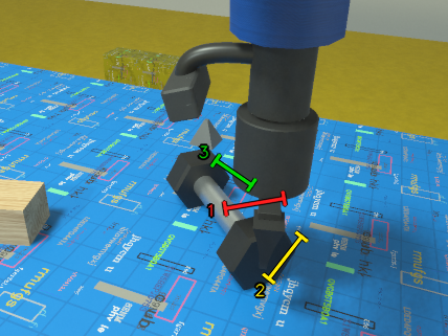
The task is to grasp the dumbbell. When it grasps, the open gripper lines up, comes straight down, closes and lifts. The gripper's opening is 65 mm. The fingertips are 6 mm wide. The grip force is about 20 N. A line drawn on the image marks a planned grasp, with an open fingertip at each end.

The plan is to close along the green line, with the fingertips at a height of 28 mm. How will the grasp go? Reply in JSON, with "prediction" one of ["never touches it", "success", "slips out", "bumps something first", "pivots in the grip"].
{"prediction": "never touches it"}
